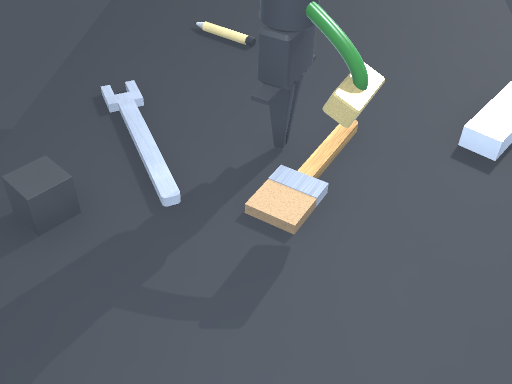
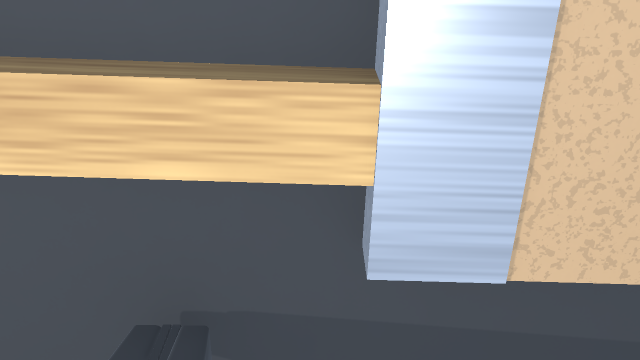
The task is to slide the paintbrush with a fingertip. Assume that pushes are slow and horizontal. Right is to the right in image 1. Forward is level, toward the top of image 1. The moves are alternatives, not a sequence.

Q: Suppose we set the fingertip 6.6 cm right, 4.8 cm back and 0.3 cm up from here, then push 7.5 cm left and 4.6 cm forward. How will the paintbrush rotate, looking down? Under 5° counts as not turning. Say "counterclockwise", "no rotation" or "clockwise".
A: counterclockwise

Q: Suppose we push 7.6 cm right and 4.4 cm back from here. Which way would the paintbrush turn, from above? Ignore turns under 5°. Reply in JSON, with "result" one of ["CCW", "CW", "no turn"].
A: {"result": "CW"}

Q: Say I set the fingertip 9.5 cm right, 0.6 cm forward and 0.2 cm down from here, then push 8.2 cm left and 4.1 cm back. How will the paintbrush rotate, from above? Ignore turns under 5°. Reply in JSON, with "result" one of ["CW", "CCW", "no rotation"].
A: {"result": "CCW"}
